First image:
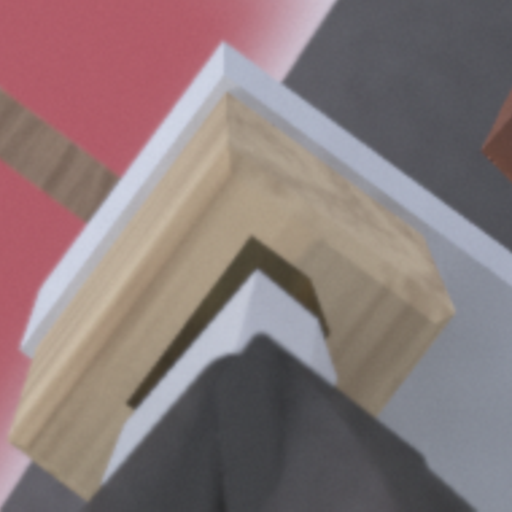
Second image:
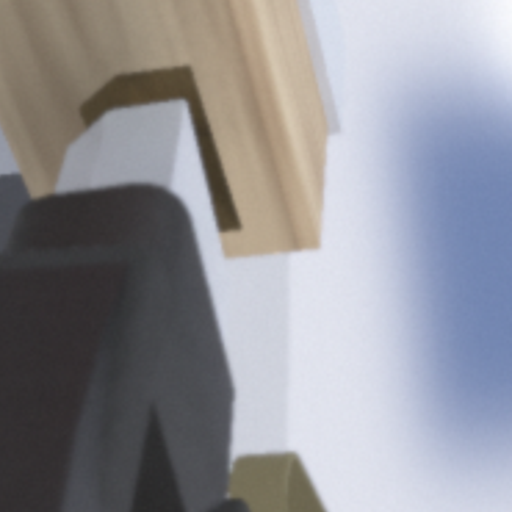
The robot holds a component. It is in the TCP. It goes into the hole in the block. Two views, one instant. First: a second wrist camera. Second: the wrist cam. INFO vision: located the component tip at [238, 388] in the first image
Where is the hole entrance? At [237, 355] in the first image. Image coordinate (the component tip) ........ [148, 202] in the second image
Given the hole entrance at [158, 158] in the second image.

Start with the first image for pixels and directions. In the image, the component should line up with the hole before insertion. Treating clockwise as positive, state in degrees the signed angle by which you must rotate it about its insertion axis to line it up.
-1.8°

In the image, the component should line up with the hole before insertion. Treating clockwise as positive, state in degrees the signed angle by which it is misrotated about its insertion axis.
+1.8°

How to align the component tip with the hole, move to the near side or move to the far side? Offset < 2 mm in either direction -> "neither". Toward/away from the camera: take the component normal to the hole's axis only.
neither

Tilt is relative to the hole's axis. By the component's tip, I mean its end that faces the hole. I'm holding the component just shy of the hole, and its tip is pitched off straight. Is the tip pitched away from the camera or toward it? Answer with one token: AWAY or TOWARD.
TOWARD

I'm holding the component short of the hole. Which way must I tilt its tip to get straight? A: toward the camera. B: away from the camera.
B

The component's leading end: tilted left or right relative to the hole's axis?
right

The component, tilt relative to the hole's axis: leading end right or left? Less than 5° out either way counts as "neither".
right
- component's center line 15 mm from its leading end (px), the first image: [214, 483]
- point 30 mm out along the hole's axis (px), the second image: [107, 392]
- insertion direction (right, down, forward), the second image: [0.08, -0.61, 0.79]
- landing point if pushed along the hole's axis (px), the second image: [157, 158]
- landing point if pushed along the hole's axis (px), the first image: [237, 356]
